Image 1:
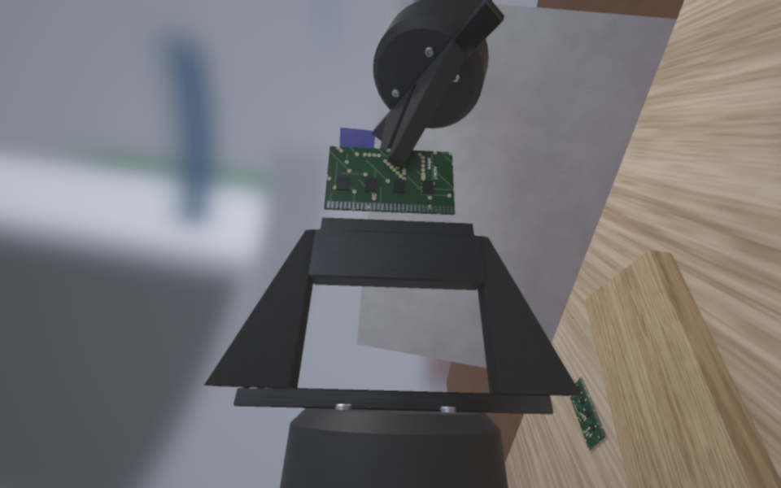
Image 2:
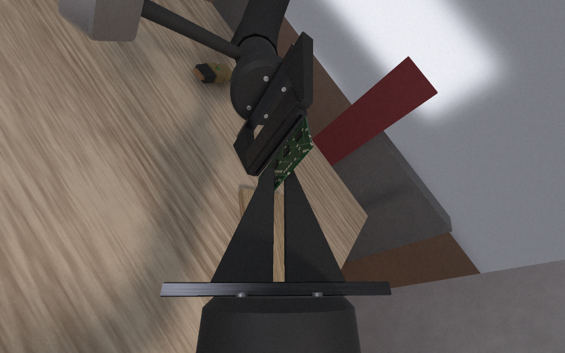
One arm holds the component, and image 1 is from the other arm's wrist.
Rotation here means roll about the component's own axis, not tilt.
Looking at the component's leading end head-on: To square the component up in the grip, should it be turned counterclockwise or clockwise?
clockwise

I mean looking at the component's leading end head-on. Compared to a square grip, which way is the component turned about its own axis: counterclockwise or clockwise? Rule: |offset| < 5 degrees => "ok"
counterclockwise

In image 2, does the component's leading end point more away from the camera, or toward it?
away

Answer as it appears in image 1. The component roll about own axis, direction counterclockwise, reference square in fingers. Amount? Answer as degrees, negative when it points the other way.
29
